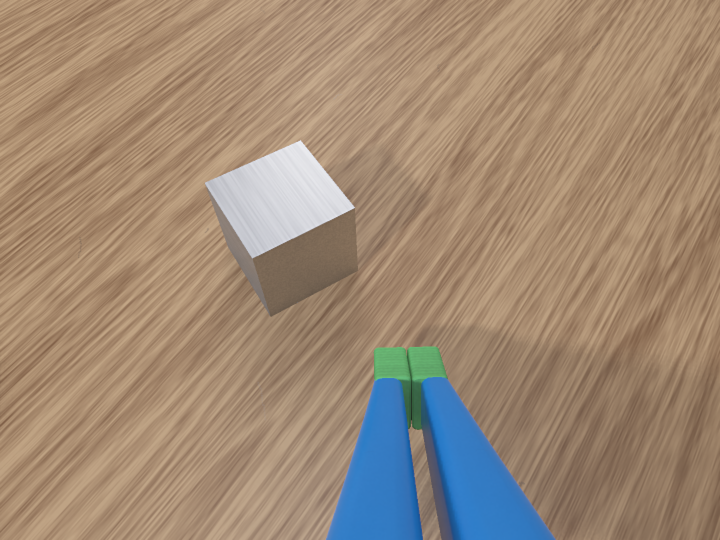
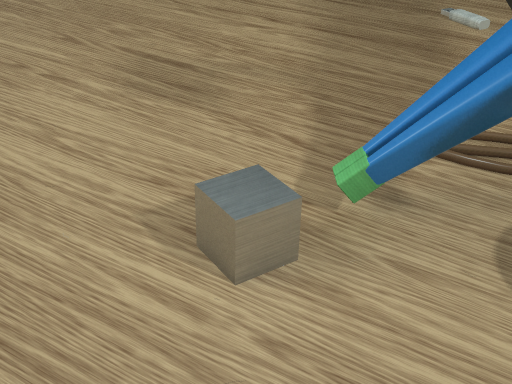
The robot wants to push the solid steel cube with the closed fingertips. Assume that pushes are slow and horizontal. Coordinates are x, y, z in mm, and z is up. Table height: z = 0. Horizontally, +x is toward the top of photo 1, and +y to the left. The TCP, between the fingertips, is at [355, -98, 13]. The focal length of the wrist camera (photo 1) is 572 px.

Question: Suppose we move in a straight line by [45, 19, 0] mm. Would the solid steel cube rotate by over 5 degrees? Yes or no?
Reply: Yes

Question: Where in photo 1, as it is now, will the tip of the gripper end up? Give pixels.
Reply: [340, 239]

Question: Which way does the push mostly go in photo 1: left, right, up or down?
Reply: up

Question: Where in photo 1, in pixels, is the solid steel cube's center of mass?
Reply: [285, 229]
